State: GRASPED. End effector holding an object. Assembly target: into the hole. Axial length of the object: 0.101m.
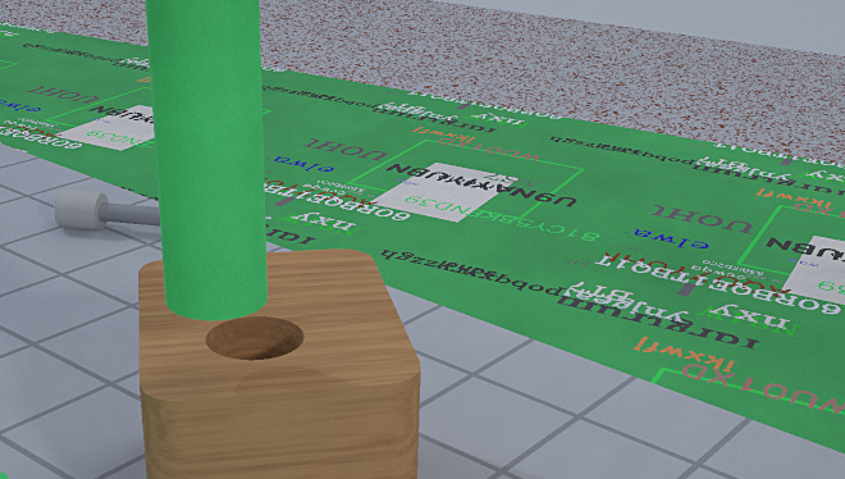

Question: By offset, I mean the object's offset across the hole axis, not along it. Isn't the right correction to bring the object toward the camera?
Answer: No
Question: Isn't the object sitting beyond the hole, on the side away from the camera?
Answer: No
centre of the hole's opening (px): (255, 337)
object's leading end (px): (217, 298)
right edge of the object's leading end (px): (267, 296)
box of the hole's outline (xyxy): [205, 316, 304, 360]
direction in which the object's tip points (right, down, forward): [-0.04, 0.91, 0.42]
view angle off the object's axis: 65°
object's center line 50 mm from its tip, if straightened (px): (206, 69)
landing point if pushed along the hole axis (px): (220, 366)
